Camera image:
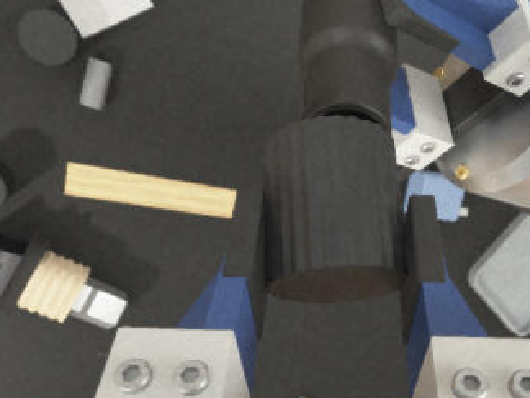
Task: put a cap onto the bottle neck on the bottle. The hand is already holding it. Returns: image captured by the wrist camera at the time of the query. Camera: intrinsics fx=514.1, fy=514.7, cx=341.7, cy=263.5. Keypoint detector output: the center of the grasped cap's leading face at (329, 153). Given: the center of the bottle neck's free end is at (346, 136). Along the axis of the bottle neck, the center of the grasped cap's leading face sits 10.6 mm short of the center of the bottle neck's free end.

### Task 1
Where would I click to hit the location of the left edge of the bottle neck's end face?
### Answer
(302, 134)
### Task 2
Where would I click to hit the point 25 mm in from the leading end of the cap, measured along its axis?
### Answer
(336, 263)
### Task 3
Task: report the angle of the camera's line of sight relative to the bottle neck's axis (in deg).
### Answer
50°
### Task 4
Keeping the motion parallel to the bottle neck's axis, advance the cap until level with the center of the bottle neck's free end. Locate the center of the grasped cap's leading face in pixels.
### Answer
(330, 115)
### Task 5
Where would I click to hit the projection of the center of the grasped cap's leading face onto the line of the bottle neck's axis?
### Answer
(345, 172)
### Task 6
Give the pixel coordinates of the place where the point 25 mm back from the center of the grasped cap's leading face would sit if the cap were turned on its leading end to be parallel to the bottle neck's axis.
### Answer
(325, 255)
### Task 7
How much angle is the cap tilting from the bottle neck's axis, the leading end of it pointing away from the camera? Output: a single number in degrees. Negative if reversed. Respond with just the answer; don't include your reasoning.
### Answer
-9
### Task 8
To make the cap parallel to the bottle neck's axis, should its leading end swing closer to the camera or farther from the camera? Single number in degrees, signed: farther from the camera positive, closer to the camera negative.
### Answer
9
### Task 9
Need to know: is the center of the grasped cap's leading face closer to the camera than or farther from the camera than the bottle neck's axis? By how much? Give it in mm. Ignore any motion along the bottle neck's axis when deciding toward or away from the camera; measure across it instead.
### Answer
closer, 6.8 mm
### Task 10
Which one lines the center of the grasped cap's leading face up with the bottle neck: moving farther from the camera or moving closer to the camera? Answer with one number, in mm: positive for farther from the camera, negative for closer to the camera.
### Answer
6.8
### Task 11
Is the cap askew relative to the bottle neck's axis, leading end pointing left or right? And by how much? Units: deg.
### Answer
left, 5°
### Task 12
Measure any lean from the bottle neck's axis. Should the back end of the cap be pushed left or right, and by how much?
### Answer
Left, 5°
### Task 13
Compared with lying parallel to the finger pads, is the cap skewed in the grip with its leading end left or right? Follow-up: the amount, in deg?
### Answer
left, 5°
